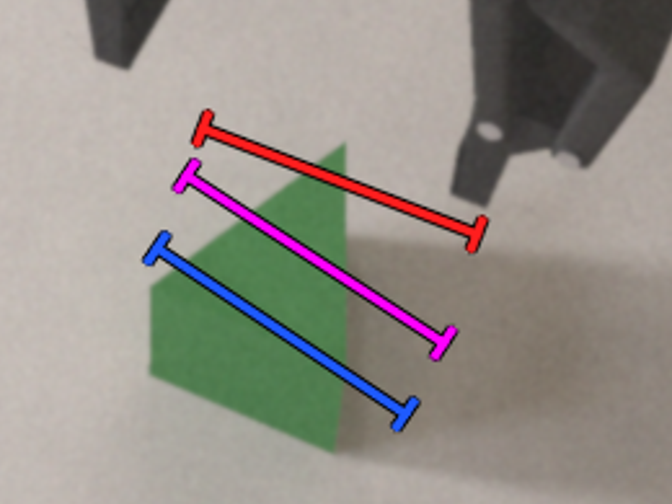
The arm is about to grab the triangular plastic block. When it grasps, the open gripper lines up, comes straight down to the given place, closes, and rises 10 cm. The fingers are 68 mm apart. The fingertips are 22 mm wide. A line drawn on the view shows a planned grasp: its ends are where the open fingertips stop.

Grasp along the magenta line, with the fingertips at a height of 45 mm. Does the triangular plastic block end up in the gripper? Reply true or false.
false
